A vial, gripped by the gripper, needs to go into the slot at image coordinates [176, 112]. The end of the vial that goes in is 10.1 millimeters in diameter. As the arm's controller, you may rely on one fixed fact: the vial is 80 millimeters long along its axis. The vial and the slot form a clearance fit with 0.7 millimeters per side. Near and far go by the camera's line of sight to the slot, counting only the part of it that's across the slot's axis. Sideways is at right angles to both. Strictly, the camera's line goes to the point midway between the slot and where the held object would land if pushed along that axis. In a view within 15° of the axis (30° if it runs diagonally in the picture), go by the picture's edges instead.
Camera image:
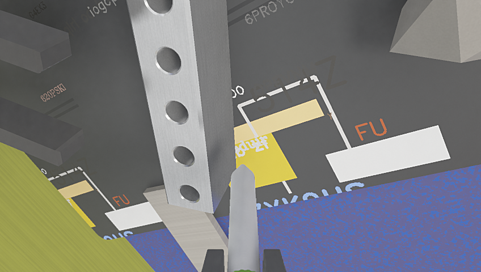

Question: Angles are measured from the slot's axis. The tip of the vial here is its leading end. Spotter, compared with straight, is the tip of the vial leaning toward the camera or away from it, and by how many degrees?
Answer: Away from the camera, 16°
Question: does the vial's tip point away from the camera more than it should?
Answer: yes
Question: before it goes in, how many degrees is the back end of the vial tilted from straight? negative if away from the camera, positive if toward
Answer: +16°
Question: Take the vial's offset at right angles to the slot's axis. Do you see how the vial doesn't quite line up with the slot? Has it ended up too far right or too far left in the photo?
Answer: It's ended up too far right.
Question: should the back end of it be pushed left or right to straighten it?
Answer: left
